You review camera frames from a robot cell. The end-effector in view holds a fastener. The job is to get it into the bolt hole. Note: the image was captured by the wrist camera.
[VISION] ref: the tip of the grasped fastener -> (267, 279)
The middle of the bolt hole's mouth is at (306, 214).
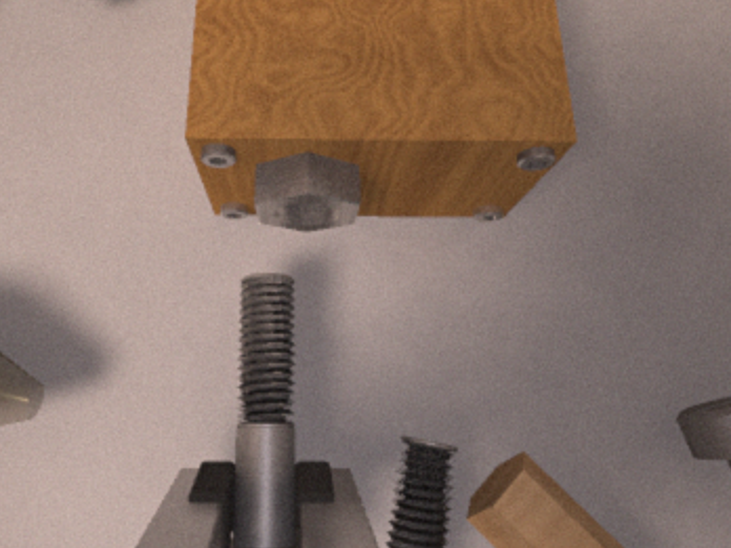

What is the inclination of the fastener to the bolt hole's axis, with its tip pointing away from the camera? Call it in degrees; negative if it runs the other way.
1
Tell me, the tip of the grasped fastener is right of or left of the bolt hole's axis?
left
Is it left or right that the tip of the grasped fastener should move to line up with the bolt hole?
right
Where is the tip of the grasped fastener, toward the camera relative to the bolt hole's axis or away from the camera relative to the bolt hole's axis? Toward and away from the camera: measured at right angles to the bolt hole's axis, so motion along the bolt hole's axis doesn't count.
away
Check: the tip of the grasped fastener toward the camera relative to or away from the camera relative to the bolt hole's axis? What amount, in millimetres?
10.5 mm away
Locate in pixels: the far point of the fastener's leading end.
(268, 286)
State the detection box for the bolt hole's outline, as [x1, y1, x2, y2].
[274, 203, 339, 225]
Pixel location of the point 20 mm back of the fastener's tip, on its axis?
(266, 375)
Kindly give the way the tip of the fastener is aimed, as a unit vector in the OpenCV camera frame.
[0.00, -0.94, 0.35]
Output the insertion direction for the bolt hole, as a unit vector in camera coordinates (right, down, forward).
[0.02, -0.94, 0.33]
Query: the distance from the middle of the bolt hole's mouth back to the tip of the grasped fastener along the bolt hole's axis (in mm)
11.1
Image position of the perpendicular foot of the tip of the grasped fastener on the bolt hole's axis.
(306, 267)
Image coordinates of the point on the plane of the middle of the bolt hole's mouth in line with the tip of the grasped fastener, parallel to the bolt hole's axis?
(269, 230)
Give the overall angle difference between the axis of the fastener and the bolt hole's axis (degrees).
2
